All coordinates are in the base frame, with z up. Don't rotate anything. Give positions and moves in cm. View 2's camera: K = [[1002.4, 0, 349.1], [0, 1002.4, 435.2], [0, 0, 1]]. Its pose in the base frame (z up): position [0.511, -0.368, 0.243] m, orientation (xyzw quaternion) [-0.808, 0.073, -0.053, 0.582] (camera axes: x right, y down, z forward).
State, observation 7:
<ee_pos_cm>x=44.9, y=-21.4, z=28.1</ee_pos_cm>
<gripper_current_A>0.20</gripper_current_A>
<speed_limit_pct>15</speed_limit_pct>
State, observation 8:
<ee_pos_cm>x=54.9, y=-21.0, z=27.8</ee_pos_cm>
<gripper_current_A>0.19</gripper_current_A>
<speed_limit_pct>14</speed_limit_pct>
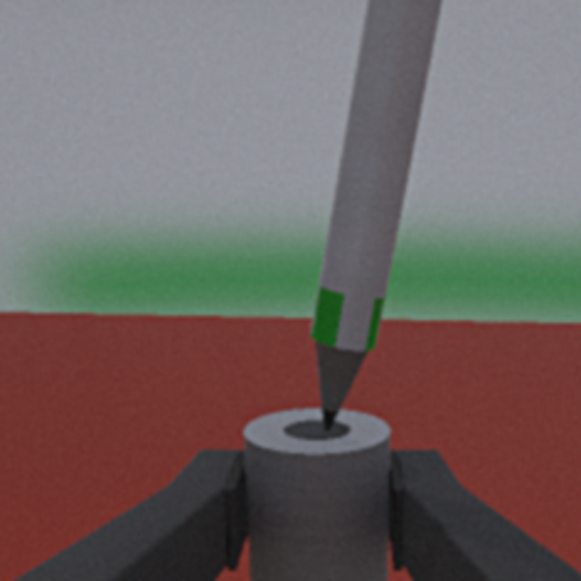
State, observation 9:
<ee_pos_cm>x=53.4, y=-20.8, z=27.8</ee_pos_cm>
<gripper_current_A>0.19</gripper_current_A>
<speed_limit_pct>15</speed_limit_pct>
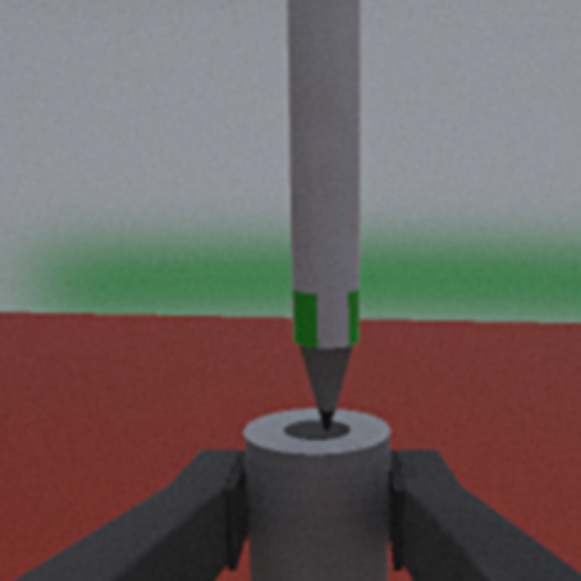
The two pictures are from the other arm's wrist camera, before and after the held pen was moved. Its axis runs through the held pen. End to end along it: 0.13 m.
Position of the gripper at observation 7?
x=44.9, y=-21.4, z=28.1
